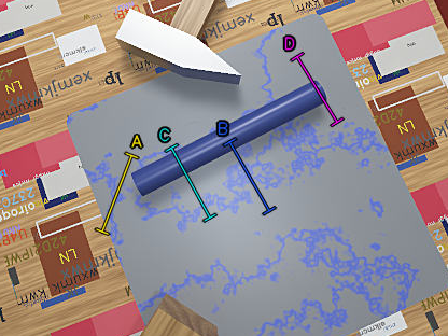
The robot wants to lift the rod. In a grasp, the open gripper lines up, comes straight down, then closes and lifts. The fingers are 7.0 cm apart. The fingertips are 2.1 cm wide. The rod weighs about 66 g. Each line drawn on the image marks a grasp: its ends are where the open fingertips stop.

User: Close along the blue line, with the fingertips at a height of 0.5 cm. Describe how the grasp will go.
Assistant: A finger hits the rod on the way in.
